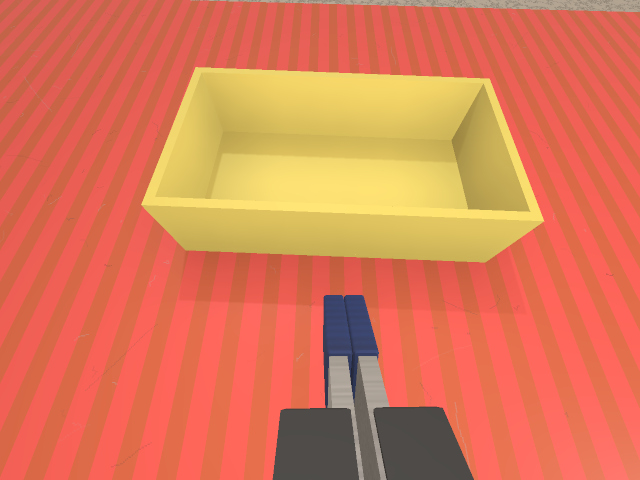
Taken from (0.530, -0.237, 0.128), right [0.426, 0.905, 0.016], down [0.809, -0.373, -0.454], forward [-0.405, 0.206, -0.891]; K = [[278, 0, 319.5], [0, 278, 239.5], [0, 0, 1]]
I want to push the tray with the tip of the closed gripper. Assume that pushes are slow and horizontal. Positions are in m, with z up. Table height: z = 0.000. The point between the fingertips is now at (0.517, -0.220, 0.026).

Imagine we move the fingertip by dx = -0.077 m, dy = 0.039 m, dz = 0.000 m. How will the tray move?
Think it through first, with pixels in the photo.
The push goes from (342, 321) to (341, 145).
In the photo, it goes mostly up.
The center of mass is at (338, 171). Projected to the push's height, it's at (339, 156).
The push's line passes through the center of mass.
Pushing up, through the center of mass, slides it with almost no turn.
Answer: It slides along with almost no turn.

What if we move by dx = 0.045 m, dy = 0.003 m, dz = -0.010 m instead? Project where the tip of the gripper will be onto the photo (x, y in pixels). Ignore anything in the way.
(409, 448)
